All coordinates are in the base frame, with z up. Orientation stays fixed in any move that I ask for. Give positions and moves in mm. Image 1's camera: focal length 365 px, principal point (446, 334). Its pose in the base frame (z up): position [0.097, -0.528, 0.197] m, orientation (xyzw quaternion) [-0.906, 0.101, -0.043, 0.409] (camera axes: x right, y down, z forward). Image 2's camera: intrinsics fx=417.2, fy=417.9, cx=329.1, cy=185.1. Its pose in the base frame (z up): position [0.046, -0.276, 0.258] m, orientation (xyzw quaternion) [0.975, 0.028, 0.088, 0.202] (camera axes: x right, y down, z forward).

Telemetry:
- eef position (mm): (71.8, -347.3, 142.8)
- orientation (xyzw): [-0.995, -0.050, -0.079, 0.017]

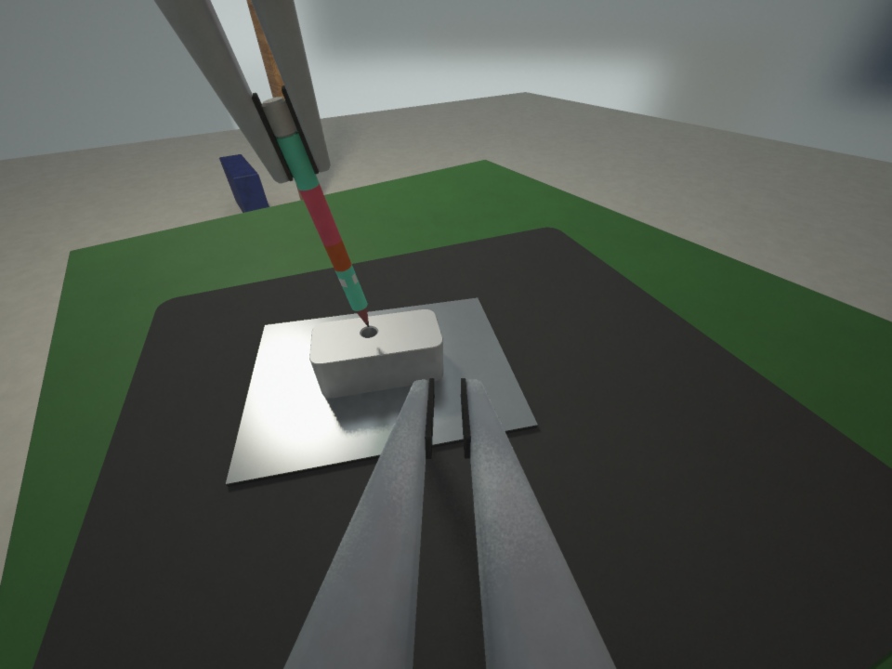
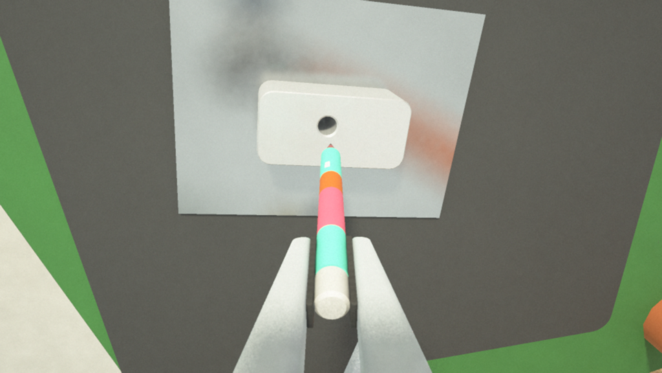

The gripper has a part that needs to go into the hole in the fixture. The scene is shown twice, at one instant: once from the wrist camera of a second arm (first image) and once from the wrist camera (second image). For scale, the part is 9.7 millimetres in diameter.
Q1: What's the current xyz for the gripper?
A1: (71.8, -347.3, 142.8)
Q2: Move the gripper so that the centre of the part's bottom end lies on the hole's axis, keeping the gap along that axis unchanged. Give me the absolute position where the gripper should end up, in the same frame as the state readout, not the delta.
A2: (71.1, -340.2, 142.8)
